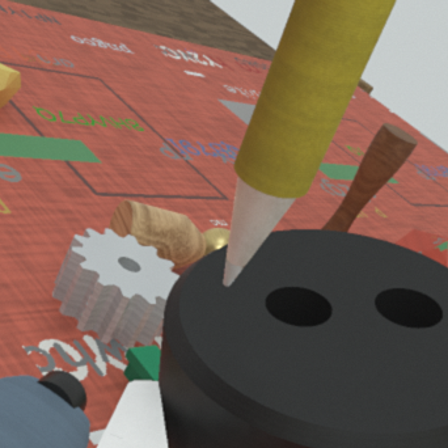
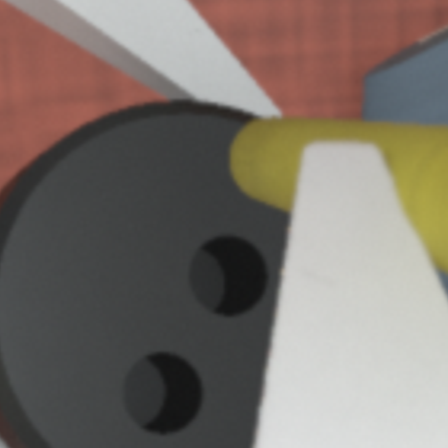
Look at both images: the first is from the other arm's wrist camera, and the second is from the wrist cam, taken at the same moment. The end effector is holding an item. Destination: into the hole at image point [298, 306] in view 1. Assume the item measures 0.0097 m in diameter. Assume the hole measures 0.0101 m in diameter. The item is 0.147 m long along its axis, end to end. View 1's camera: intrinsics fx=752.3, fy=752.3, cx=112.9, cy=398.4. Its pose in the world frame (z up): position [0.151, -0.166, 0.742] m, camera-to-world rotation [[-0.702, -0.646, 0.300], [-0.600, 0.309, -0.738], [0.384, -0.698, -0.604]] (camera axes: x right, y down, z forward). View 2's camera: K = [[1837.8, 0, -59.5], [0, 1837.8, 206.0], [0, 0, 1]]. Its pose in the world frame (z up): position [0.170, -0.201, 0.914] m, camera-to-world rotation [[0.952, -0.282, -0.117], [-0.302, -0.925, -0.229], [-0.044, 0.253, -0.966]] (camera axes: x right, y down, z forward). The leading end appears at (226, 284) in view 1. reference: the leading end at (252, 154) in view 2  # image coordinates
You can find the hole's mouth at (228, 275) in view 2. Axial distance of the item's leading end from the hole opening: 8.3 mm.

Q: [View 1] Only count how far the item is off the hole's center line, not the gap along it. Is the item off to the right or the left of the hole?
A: It's off to the left.
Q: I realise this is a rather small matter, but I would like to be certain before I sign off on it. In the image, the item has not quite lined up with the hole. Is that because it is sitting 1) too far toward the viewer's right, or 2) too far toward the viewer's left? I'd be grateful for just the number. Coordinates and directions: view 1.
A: 2
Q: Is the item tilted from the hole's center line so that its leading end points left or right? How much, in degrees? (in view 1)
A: 12° left
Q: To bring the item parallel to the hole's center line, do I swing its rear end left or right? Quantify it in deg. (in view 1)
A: 12° left
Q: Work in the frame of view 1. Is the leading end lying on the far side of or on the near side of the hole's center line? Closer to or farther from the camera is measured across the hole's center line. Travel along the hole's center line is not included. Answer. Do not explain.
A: Near side
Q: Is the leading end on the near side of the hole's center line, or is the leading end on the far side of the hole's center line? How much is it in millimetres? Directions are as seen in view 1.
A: 9.4 mm to the near side
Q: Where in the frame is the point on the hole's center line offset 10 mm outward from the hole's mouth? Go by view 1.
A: (312, 249)
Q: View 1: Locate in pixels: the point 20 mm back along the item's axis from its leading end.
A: (280, 153)
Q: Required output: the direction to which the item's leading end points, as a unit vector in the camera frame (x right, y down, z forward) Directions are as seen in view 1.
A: [-0.22, 0.67, 0.71]
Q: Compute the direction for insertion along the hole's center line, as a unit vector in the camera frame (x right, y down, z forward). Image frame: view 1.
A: [-0.02, 0.72, 0.69]
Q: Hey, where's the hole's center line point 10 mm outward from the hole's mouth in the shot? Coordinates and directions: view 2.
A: (250, 271)
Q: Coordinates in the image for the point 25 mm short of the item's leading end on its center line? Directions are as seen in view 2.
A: (284, 161)
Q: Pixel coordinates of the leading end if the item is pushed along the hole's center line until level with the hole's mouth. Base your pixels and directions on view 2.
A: (234, 162)
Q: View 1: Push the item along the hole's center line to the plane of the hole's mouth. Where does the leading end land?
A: (219, 331)
